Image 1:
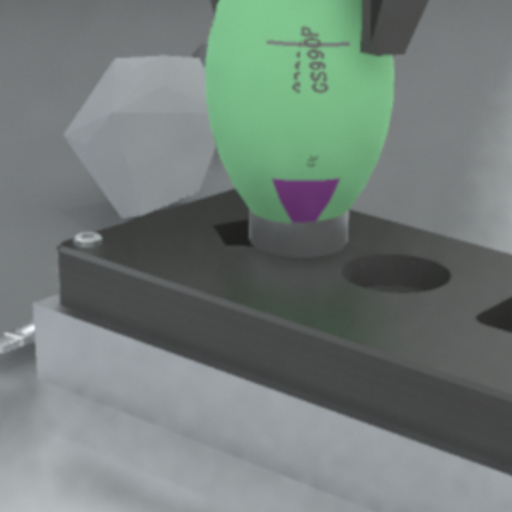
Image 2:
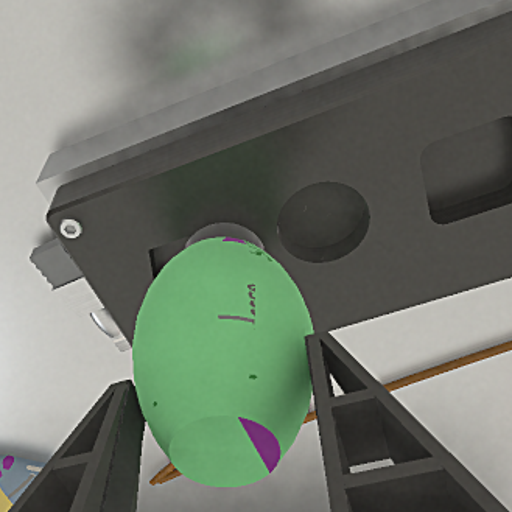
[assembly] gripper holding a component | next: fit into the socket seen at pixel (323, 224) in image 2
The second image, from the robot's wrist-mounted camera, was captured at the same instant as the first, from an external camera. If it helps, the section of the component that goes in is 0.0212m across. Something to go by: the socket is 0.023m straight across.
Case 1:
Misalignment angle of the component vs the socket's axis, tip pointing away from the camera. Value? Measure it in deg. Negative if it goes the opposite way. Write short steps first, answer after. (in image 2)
Tip at (224, 256)
50 mm back along its center line: (224, 402)
If it were straight, that would be at (227, 402)
The difference has a component of 0.5 px towards the camera
At about 3.57 px/mm, that's 0.5 / 3.57 = 0.1 mm
Its back end leans asin(0.1 / 50) = 0° that way
So: 0

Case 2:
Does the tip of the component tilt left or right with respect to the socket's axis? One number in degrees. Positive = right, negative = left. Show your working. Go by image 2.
Tip at (224, 256)
50 mm back along its center line: (224, 402)
If it were straight, that would be at (227, 402)
The difference has a component of 2.8 px left
At about 5.16 px/mm, that's 2.8 / 5.16 = 0.5 mm
Its back end leans asin(0.5 / 50) = 1° that way, so its tip points right
So: 1

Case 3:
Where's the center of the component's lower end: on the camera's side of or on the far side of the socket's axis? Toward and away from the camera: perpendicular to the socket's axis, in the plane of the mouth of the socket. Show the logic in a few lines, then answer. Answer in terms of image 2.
Image 2: tip at (224, 256), socket at (323, 224)
Image 1: tip at (298, 242), socket at (396, 272)
Let g be the gap along the axis, d the offset away from image 2's camera, and s the offset to the right in image 2
s ≈ -25.7 mm
In image 2 it looks 0.9 mm out along the axis: 0.53 g + 0.84 d + 0.13 s = 0.9
In image 1 it looks 5.6 mm out along the axis: 0.94 g - 0.24 d - 0.25 s = 5.6
Solving: g = 0.4 mm, d = 4.8 mm
So: far side

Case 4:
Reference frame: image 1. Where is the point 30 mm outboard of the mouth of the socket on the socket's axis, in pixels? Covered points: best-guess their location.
(402, 132)

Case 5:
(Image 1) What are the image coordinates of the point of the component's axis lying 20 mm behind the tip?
(299, 152)

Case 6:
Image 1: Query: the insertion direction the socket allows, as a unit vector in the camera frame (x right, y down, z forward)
[-0.08, 0.91, 0.40]

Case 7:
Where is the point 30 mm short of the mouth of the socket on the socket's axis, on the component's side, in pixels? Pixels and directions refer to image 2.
(343, 298)

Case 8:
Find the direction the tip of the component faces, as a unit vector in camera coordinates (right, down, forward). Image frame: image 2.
[-0.02, -0.65, 0.76]

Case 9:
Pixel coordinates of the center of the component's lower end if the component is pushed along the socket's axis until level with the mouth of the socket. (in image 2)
(224, 256)

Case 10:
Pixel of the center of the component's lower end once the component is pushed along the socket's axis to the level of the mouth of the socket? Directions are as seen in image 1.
(298, 243)
